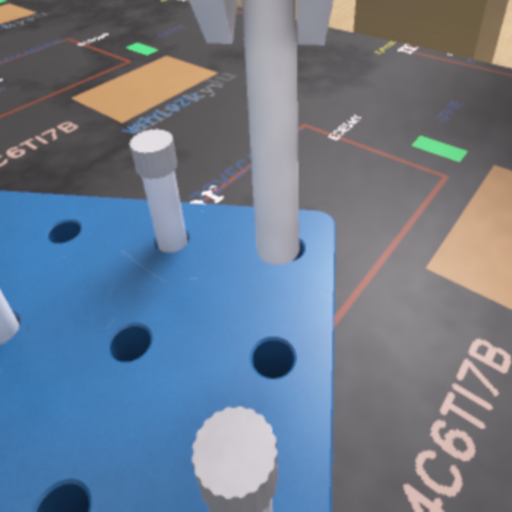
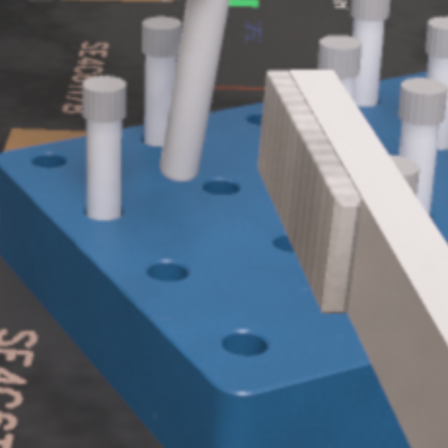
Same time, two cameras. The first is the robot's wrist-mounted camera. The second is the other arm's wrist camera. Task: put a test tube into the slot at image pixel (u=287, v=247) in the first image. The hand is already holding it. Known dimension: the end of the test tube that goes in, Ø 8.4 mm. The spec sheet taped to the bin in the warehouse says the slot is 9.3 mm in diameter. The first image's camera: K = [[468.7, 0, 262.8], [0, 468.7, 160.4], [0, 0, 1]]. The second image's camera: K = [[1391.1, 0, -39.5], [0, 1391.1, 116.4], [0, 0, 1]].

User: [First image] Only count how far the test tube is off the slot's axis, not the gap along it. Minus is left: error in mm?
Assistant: -2.1 mm
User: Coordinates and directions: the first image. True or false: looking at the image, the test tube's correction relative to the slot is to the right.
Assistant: True
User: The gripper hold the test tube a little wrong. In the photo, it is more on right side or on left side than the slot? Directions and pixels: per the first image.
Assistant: Left side
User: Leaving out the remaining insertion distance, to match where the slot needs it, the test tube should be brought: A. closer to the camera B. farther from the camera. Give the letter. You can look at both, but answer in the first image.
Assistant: B
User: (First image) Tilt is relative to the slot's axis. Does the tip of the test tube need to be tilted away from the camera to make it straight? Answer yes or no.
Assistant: yes
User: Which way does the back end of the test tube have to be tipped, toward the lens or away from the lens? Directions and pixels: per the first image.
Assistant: Toward the lens
